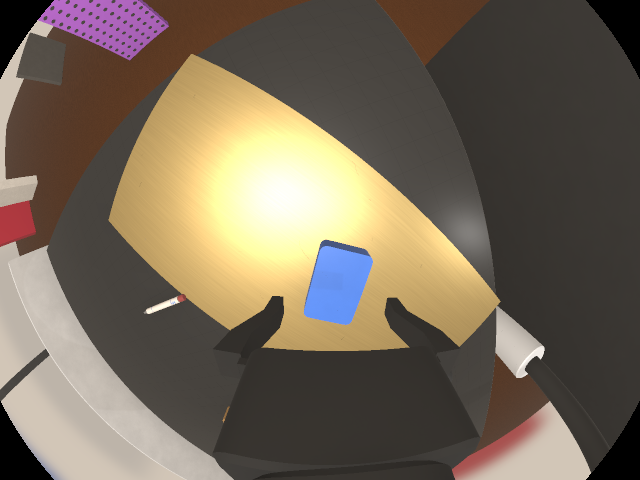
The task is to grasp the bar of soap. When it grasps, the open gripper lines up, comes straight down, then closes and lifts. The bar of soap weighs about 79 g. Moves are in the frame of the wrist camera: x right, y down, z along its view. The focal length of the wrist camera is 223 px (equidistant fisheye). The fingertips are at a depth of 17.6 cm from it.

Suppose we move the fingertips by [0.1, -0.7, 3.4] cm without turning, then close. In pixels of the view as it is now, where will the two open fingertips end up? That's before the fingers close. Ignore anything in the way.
[290, 288] and [377, 289]

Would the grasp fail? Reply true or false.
true

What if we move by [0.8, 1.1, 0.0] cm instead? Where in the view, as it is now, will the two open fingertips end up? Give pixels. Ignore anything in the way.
[293, 317] and [393, 317]

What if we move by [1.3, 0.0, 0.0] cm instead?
[299, 305] and [399, 305]

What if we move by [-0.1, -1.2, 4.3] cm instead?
[288, 281] and [372, 283]

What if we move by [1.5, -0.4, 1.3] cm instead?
[303, 296] and [397, 296]

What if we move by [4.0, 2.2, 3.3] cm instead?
[329, 317] and [411, 315]

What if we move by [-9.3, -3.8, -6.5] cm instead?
[135, 263] and [247, 274]

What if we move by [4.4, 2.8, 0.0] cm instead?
[336, 336] and [427, 331]
